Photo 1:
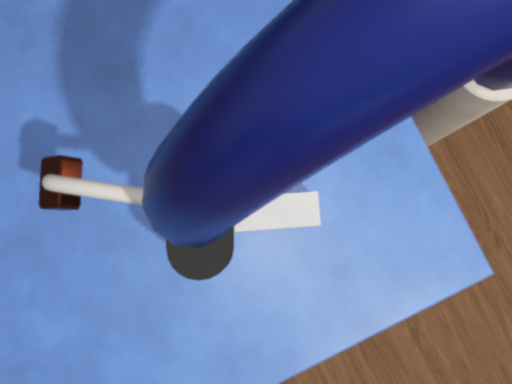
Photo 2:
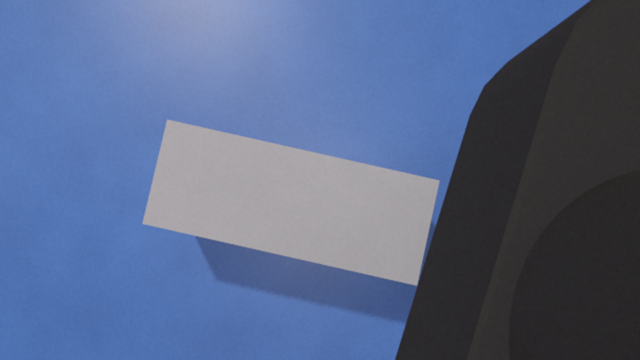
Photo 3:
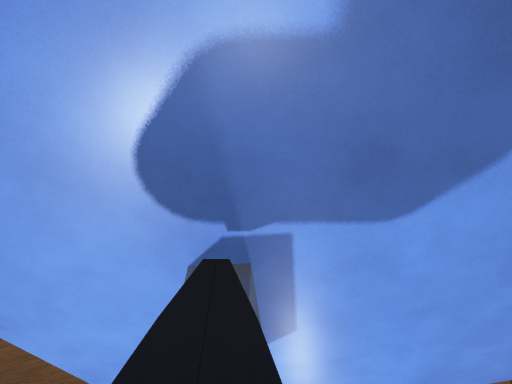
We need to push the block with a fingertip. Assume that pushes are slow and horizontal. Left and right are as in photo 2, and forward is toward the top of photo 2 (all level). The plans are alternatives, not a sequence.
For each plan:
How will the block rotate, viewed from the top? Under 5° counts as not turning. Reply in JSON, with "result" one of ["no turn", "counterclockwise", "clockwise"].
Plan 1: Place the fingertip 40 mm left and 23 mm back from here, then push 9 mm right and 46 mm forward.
{"result": "counterclockwise"}
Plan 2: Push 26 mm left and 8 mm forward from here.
{"result": "no turn"}
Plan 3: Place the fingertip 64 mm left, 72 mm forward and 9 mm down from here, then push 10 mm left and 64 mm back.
{"result": "counterclockwise"}
